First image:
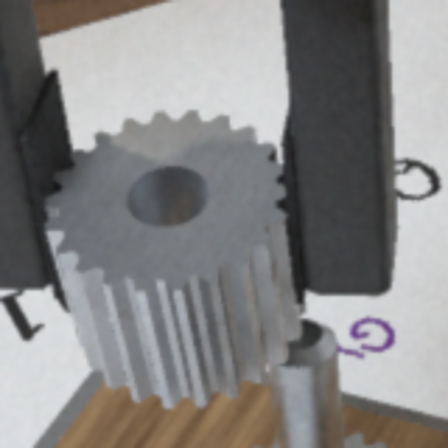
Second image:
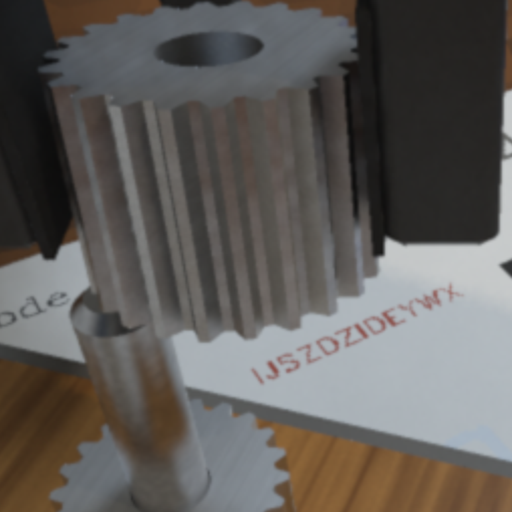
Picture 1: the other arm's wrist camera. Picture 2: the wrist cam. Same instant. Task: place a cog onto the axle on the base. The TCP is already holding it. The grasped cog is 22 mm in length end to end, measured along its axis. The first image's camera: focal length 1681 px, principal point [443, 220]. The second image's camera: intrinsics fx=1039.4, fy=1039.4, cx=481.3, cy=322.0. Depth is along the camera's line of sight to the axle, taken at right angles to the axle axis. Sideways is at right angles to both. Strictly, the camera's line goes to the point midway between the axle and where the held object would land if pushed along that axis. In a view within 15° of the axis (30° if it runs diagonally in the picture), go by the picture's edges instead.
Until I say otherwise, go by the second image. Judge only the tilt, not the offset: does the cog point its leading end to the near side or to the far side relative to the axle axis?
Near side
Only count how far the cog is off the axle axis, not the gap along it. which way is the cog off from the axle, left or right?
right
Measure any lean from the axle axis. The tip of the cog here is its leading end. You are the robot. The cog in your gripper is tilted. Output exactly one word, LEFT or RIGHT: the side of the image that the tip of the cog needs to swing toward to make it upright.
RIGHT
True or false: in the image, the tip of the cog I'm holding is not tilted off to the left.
False
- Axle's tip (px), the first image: [300, 333]
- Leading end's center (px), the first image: [192, 314]
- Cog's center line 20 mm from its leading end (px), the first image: [170, 206]
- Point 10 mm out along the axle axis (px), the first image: [294, 272]
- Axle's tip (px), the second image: [112, 294]
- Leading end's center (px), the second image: [239, 261]
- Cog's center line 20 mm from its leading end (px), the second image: [211, 67]
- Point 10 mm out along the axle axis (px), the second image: [88, 215]
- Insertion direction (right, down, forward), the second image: [-0.02, 0.73, 0.68]
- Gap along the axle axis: 3.5 mm
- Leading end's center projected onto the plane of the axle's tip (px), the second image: [244, 288]
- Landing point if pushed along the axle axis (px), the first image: [195, 335]
